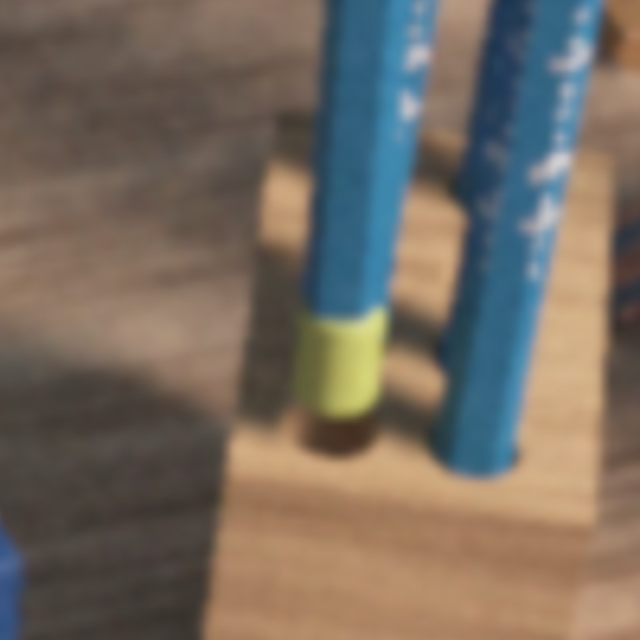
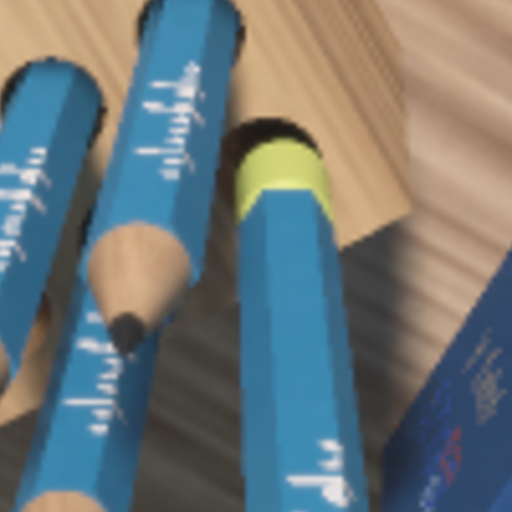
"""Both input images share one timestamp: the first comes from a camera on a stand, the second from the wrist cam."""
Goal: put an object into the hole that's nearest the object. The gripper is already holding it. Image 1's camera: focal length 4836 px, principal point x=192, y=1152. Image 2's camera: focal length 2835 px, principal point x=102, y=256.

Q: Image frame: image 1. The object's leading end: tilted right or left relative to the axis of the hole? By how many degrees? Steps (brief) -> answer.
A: Leading end at x=334, y=394
50 mm back along its center line: x=366, y=28
If it were straight, that would be at x=393, y=26
The difference has a component of 26.6 px left
At about 9.31 px/mm, that's 26.6 / 9.31 = 2.9 mm
Its rear end leans asin(2.9 / 50) = 3° that way, so its leading end points right
Answer: right, 3°

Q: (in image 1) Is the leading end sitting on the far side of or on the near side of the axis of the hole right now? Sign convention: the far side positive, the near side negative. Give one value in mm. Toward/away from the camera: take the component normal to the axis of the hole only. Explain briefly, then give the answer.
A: Image 1: leading end at x=334, y=394, hole at x=331, y=428
Image 2: leading end at x=282, y=182, hole at x=268, y=169
Let g be the gap along the axis, d the offset away from image 1's camera, and s the offset to the right in image 1
s ≈ -0.2 mm
In image 1 it looks 3.9 mm out along the axis: 0.79 g + 0.62 d = 3.9
In image 2 it looks 1.5 mm across the axis (right is positive): -0.84 d - 0.54 s = 1.5
Solving: g = 6.2 mm, d = -1.7 mm
Answer: -1.7

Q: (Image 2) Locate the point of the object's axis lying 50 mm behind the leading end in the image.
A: x=297, y=376

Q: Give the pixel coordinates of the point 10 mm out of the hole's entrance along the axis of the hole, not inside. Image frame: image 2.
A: x=266, y=198

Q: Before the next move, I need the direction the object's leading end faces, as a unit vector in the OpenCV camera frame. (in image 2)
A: [0.03, -0.36, 0.93]

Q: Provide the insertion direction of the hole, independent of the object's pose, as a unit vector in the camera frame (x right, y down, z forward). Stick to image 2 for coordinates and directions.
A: [0.08, -0.32, 0.94]

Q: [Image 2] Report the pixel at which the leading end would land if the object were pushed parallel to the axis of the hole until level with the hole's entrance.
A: x=283, y=164

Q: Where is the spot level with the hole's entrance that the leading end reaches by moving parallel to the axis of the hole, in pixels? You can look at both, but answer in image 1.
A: x=327, y=437

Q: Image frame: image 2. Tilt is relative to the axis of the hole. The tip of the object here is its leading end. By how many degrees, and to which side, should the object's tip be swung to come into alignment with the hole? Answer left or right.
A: 3 degrees, right

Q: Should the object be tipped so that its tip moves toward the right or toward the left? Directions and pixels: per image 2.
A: Its tip should move toward the right.

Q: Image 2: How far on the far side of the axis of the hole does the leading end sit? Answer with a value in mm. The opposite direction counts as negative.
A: -0.7

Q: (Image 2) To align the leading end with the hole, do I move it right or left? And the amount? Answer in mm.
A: left, 1.5 mm
